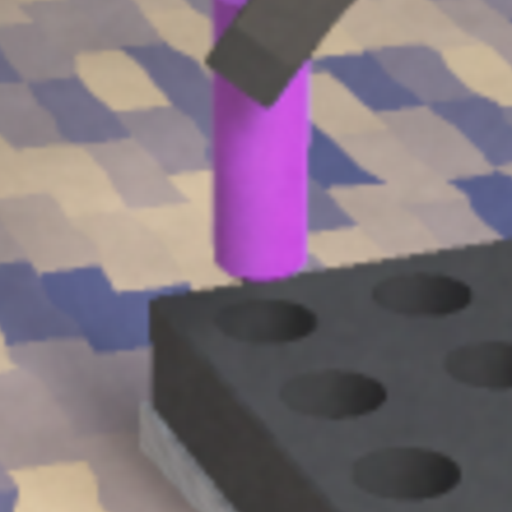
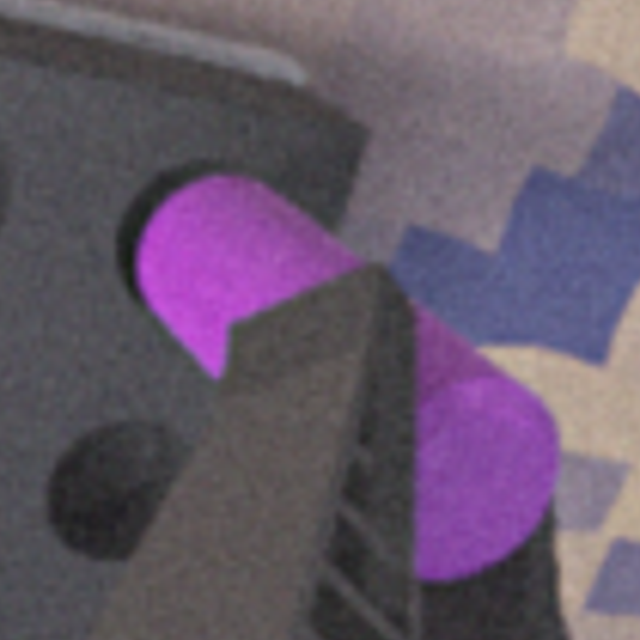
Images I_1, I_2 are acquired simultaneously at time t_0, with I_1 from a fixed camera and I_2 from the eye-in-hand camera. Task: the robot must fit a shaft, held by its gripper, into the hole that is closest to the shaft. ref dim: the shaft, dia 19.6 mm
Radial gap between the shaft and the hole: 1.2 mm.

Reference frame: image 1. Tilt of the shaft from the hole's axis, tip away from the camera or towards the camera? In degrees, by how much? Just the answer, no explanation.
Away, 1°
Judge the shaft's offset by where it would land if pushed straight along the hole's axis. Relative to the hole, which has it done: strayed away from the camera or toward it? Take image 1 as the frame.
toward
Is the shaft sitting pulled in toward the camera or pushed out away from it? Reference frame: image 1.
Pulled in toward the camera, 6.1 mm.
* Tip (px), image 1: [260, 266]
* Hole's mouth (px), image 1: [266, 321]
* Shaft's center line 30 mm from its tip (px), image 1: [260, 133]
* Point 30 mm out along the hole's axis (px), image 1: [267, 191]
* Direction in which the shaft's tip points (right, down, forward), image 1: [0.01, 0.83, 0.56]
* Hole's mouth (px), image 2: [195, 241]
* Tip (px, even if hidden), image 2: [213, 250]
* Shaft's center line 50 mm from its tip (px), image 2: [407, 427]
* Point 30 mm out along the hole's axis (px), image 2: [291, 331]
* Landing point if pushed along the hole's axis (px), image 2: [167, 207]
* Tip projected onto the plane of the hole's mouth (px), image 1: [259, 333]
